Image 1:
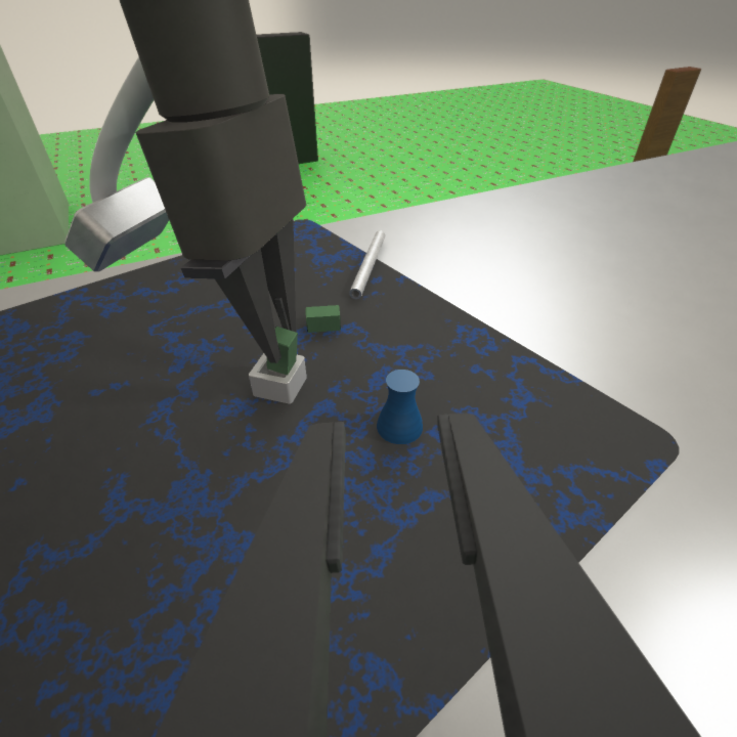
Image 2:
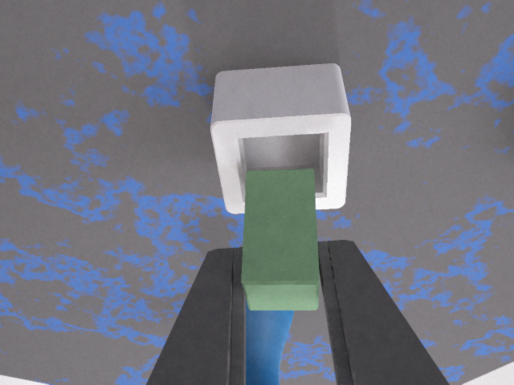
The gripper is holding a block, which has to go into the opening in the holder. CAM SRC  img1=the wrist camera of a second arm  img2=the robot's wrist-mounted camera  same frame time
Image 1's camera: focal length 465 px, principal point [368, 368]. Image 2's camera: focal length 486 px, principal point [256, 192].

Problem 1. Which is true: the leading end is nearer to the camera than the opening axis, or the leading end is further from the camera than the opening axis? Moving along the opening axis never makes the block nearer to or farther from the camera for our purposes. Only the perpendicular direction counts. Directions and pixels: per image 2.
Further
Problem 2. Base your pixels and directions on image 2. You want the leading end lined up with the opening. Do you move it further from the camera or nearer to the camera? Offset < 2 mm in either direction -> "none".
Nearer
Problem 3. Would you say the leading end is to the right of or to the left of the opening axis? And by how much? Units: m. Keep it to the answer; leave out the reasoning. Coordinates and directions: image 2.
0.001 m left
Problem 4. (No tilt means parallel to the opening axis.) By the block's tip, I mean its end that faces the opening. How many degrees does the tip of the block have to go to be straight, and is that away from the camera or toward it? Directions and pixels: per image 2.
9°, away from the camera
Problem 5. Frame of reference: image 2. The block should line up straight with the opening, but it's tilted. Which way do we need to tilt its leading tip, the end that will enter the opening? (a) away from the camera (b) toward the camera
a
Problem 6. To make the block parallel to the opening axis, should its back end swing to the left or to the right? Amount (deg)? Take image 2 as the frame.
2 degrees right
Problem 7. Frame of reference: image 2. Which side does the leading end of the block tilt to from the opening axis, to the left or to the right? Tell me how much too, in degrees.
2 degrees right
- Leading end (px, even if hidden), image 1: [281, 365]
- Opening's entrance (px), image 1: [276, 365]
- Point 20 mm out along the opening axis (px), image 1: [272, 342]
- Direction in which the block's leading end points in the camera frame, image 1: [-0.14, 0.69, 0.71]
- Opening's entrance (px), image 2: [282, 169]
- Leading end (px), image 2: [281, 187]
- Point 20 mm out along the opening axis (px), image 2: [286, 238]
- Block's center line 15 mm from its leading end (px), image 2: [281, 243]
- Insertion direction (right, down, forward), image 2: [0.00, -0.73, 0.69]
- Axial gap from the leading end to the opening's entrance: 0.002 m
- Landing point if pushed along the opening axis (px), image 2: [281, 182]
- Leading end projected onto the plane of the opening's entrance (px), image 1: [282, 367]
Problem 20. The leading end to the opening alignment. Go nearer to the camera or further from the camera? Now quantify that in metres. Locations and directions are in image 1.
0.003 m further
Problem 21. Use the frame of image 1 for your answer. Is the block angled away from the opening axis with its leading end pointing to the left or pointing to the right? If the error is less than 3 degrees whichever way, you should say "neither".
Left
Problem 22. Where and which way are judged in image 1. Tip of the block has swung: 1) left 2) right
1
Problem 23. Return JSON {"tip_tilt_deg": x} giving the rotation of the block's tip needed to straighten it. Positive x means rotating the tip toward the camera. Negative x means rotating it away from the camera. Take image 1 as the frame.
{"tip_tilt_deg": 7}
